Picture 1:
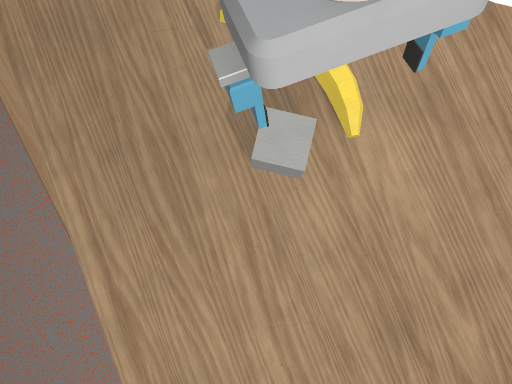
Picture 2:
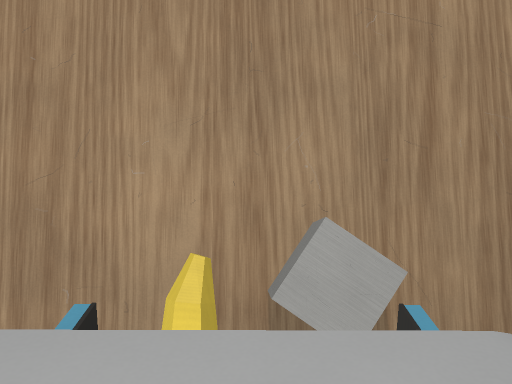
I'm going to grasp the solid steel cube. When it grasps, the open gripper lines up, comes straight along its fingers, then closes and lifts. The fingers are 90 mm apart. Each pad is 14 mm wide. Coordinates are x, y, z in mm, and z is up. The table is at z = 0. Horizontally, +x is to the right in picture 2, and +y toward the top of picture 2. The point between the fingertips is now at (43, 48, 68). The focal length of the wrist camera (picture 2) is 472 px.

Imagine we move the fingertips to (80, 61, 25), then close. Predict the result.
It's held firmly, and lifts cleanly.

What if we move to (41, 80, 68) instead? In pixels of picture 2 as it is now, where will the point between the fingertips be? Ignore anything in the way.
(242, 217)
